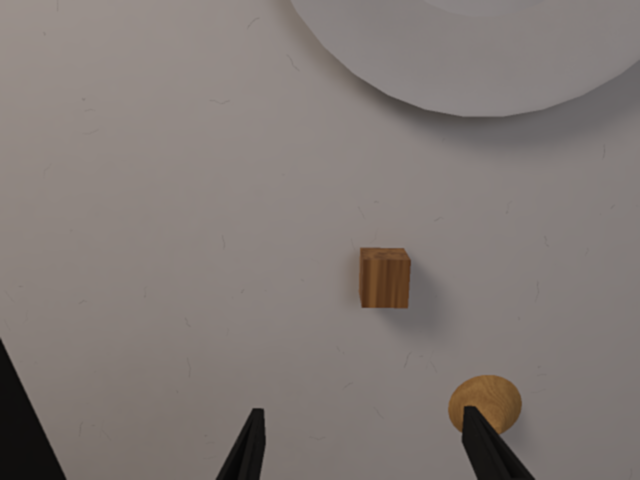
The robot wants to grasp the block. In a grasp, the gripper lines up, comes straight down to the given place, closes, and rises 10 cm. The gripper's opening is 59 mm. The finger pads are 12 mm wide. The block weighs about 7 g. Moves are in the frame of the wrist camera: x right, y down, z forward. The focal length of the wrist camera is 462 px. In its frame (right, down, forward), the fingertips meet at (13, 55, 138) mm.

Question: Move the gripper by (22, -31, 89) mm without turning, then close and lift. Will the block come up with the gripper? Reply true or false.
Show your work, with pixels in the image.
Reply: Open fingertips: (331, 290) and (451, 288)
Their height above the table: 18 mm
Way in: clear.
The fingers overlap it by 3 mm from their tips.
Width at the pads: 22 mm
Once gripped, the pads press on it head-on.
Weight: about 7 g
Center of mass: (383, 277), 4 mm horizontally from the middle of where it's gripped
The pads can hold that.
Answer: true
